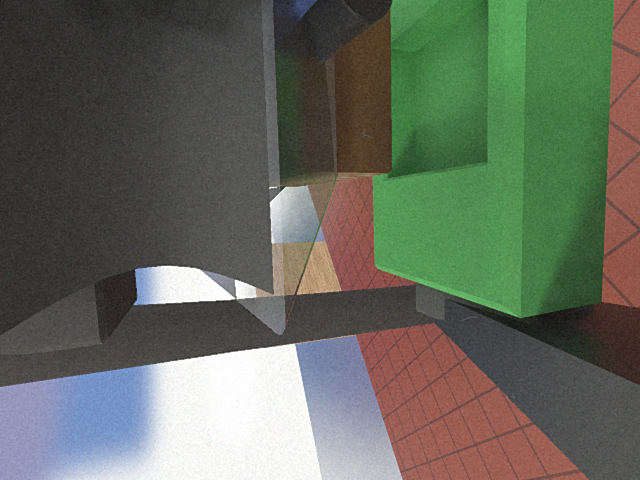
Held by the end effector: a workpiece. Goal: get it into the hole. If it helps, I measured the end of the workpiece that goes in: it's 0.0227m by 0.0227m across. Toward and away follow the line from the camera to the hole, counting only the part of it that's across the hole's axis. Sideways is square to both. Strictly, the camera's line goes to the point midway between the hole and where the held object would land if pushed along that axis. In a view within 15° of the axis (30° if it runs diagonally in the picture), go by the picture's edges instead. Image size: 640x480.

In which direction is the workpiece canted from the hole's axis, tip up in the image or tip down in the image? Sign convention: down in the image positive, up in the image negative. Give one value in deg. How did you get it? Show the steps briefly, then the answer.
Tip at (337, 98)
30 mm back along its center line: (62, 53)
If it were straight, that would be at (78, 78)
The difference has a component of 23.7 px up in the image
At about 11.43 px/mm, that's 23.7 / 11.43 = 2.1 mm
Its back end leans asin(2.1 / 30) = 4° that way, so its tip points down in the image
Final answer: 4
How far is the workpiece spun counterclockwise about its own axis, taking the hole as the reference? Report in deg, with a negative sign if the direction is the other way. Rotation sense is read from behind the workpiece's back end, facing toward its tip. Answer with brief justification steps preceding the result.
Across its tip, its midline runs from (335, 15) to (339, 177)
Matched to the hole, that would run from (335, 15) to (339, 177)
So it's rolled about 0°
Final answer: 0
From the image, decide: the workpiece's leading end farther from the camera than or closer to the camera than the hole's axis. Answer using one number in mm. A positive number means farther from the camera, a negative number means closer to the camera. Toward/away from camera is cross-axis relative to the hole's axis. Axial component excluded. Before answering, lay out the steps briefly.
Tip at (337, 98), hole at (423, 93)
Gap along the axis ≈ 15.3 mm
Pushed straight in, it lands at (431, 105)
Its miss has a component of 9.6 px closer to the camera
Scale that way ≈ 3.89 px/mm
Offset = 9.6 / 3.89 = 2.5 mm
Final answer: -2.5
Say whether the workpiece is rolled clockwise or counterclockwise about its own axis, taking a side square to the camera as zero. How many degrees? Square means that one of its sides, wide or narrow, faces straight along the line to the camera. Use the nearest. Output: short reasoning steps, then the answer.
Across its tip, its midline runs from (335, 15) to (339, 177)
Square to the camera, that would run from (351, 5) to (325, 175)
So it's rolled about 20° counterclockwise
Final answer: 20° counterclockwise
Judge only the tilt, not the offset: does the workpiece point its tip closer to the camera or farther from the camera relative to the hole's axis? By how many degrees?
10° farther
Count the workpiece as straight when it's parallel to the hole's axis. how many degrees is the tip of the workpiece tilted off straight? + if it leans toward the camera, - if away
-10°
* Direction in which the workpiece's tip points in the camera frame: [0.87, -0.07, 0.50]
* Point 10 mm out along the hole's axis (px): (365, 88)
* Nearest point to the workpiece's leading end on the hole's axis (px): (332, 85)
